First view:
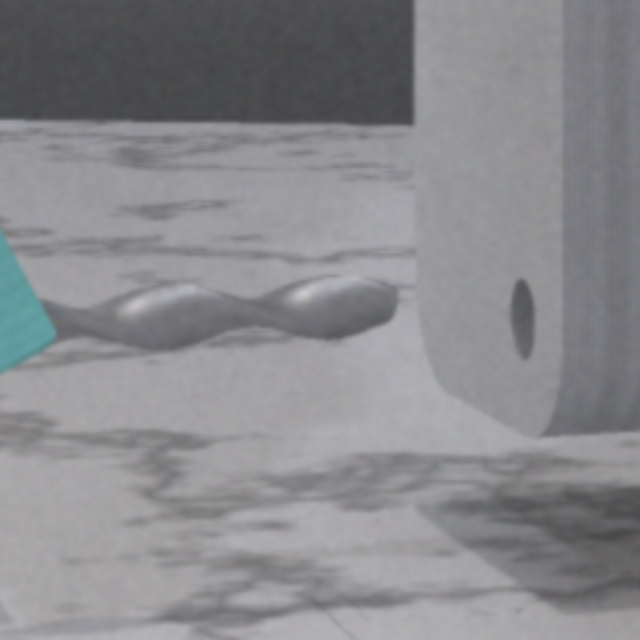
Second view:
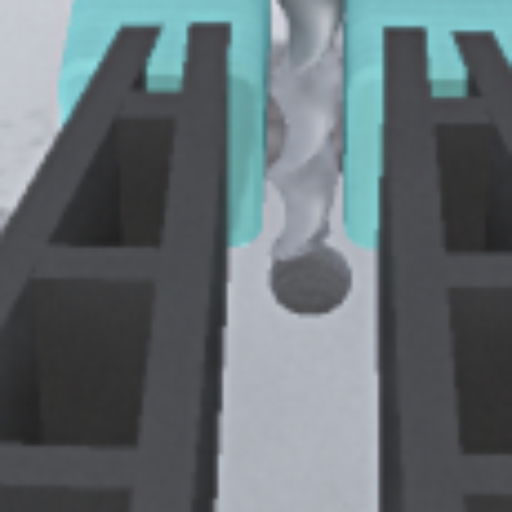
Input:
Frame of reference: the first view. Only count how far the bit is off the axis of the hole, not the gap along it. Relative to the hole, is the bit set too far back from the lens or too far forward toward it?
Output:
Too far forward toward the lens, 1 mm.
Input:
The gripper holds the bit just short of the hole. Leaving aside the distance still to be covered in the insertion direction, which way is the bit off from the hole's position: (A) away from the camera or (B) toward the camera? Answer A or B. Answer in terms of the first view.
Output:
B
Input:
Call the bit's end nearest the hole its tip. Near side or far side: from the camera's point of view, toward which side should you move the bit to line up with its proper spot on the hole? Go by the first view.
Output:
Far side
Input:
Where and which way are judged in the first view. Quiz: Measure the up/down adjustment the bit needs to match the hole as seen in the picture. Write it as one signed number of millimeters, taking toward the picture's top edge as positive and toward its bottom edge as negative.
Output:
-2 mm
